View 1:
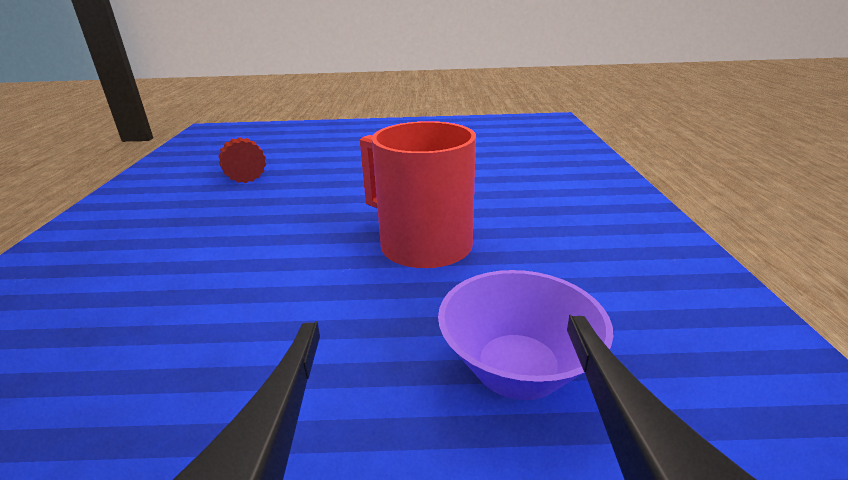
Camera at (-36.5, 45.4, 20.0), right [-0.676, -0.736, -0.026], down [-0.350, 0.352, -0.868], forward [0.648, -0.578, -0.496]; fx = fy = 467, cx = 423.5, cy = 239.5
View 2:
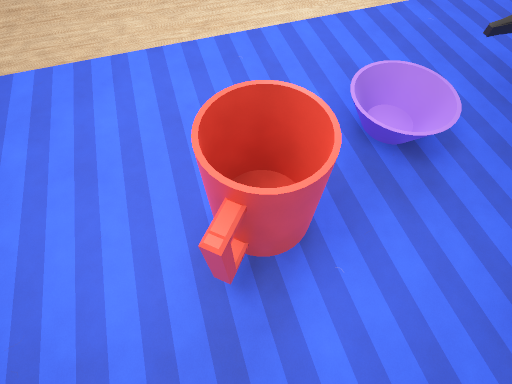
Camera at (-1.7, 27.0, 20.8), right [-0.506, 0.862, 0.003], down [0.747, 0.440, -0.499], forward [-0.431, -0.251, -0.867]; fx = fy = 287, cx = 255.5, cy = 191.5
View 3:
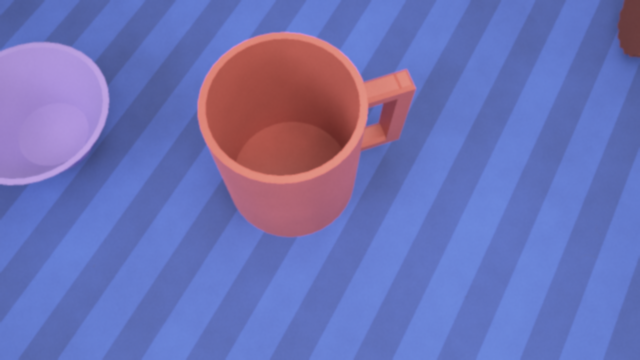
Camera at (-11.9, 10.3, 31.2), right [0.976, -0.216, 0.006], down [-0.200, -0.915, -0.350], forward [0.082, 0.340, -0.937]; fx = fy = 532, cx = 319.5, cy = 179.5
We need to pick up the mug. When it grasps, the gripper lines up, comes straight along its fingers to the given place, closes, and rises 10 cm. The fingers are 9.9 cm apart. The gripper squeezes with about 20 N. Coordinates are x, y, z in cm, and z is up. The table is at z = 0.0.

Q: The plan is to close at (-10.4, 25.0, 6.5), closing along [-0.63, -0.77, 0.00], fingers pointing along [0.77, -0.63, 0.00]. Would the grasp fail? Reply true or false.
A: true
